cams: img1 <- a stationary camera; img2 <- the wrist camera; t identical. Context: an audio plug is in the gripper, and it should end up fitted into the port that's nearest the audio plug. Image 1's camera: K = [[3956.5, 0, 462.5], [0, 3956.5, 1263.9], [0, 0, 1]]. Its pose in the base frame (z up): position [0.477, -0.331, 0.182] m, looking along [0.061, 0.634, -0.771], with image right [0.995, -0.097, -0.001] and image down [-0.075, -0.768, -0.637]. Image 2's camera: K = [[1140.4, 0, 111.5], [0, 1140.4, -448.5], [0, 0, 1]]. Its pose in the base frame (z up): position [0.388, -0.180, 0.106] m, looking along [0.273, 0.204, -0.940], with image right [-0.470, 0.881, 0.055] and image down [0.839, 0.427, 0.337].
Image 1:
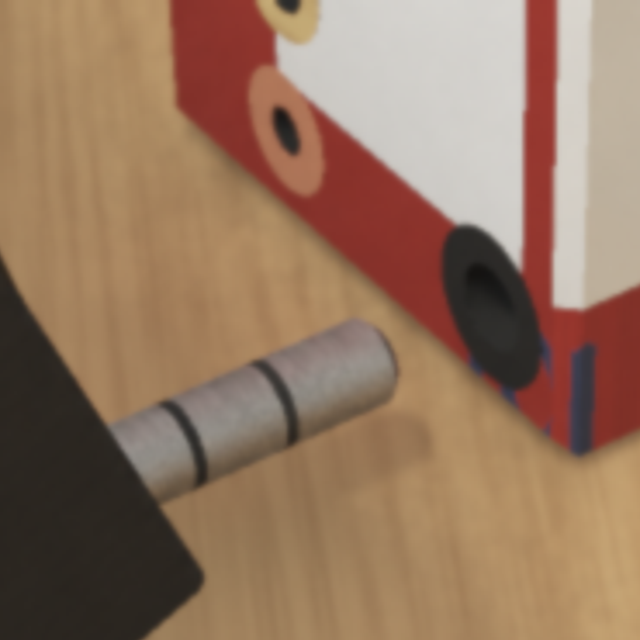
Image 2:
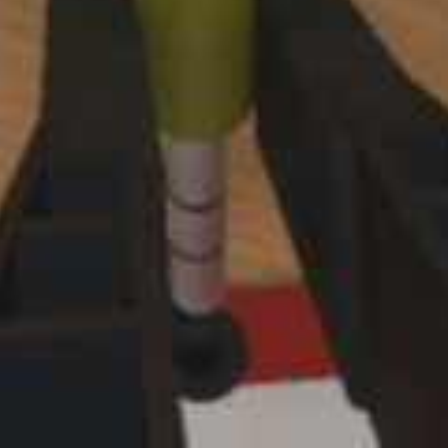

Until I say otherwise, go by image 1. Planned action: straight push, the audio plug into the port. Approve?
Yes. It's lined up and straight, so push it straight in.
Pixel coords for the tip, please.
(380,356)
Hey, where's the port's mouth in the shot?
(491,307)
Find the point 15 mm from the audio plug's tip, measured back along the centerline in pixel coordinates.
(201,435)
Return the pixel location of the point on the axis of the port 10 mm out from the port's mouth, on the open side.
(374,358)
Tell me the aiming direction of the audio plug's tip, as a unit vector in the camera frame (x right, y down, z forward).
[0.81, -0.45, 0.37]
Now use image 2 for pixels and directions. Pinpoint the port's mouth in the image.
(198,350)
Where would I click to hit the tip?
(197,293)
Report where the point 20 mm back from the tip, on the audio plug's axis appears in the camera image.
(196,164)
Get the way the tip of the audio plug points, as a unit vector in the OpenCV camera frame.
[0.03, 0.94, 0.34]
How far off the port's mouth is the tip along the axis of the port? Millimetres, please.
9.5 mm
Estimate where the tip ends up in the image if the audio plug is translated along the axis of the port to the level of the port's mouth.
(198,350)
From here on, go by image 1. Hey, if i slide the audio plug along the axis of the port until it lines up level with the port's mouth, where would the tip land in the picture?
(491,307)
